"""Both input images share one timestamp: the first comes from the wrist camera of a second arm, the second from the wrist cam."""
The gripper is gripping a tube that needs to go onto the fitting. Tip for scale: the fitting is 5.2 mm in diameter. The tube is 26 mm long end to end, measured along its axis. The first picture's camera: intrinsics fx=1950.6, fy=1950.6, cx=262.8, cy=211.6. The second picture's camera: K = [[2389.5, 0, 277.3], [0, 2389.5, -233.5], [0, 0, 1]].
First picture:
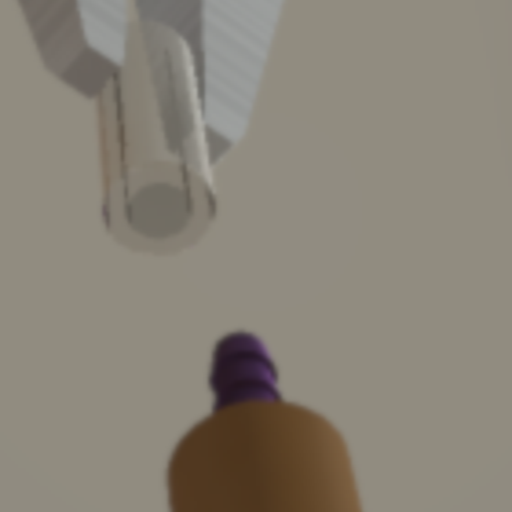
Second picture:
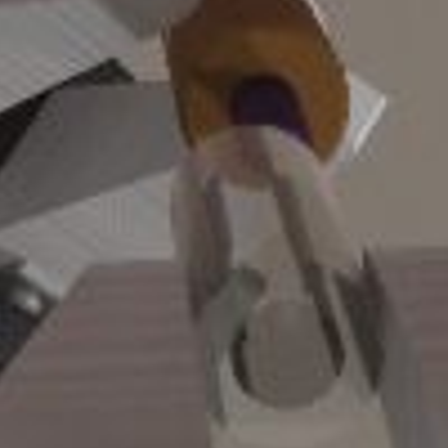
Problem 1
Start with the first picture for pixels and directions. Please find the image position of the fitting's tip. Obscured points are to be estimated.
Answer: (239, 353)
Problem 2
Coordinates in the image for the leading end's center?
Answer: (159, 211)
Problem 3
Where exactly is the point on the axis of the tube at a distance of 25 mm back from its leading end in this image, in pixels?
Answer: (142, 71)
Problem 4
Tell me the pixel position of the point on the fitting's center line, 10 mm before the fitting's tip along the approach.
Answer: (226, 279)
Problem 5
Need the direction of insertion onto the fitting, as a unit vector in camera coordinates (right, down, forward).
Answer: [0.11, 0.54, -0.84]
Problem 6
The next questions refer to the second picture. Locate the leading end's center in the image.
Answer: (249, 201)
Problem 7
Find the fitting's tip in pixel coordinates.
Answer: (279, 156)
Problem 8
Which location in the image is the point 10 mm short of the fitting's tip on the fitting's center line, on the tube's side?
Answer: (293, 198)
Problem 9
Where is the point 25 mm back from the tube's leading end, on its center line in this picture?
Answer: (285, 345)
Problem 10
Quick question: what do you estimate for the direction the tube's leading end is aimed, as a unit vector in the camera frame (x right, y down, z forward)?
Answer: [-0.08, -0.11, 0.99]
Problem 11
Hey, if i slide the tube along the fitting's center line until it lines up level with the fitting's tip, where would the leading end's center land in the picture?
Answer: (227, 114)
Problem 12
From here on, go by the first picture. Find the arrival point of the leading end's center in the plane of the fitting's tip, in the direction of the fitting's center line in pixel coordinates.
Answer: (177, 358)
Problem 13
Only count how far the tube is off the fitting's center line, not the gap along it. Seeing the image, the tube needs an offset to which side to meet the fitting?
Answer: The right
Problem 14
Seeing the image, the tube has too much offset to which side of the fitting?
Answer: The left
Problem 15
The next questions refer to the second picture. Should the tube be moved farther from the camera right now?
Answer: Yes
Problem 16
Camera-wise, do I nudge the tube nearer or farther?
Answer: farther
